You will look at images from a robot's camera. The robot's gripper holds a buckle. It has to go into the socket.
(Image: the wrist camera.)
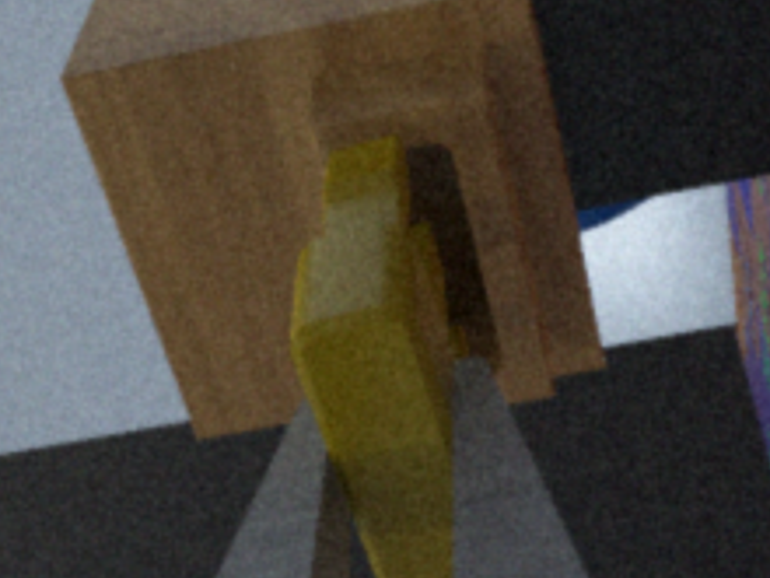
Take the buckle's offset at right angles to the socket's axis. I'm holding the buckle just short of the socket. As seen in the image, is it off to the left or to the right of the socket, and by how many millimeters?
To the left, 4 mm
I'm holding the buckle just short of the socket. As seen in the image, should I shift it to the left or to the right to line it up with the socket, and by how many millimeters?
To the right, 4 mm
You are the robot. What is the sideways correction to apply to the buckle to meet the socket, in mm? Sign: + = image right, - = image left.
+4 mm
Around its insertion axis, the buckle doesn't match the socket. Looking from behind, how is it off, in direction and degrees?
Counter-clockwise by 3°
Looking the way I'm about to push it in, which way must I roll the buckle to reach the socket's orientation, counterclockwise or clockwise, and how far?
Clockwise, 3°.
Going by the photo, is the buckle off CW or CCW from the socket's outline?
It's off 3° CCW.
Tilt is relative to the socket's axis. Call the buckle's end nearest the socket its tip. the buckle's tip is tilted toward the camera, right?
no
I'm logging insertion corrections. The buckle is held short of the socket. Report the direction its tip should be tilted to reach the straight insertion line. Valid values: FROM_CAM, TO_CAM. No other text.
TO_CAM
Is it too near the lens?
Yes
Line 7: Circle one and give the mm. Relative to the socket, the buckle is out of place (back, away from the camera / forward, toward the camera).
Forward, toward the camera, 4 mm
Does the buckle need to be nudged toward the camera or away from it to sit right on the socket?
Away from it
